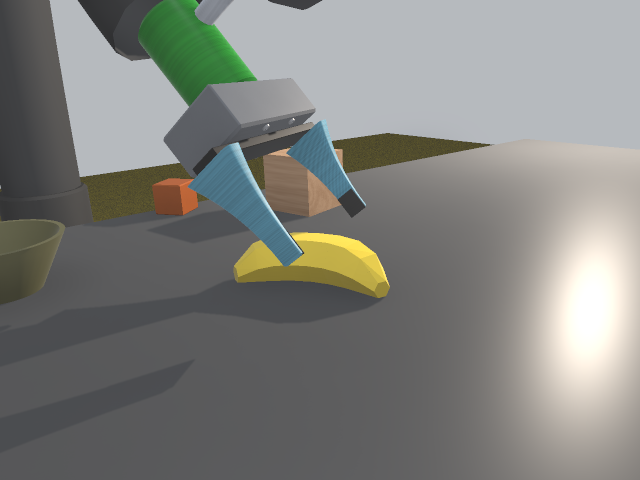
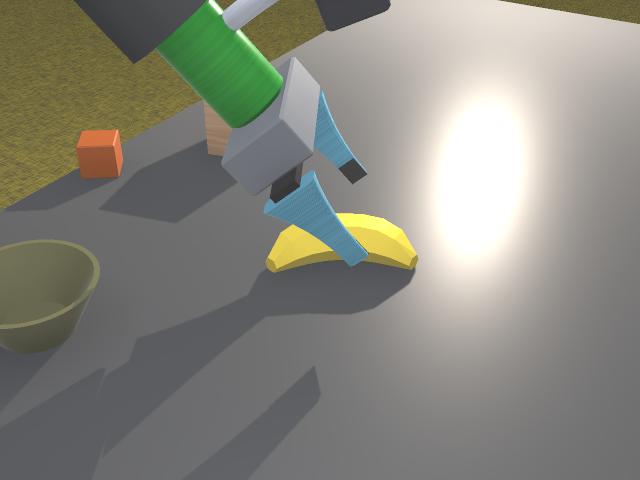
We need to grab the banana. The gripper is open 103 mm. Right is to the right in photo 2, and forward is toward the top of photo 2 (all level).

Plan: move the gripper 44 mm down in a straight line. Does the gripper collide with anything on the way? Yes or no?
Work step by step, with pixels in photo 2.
Path of the gripper's tip: (360, 215) to (357, 265)
Height above the table: 33 mm to -10 mm
After 29 mm, a finger hits the table at (349, 298).
Answer: Yes
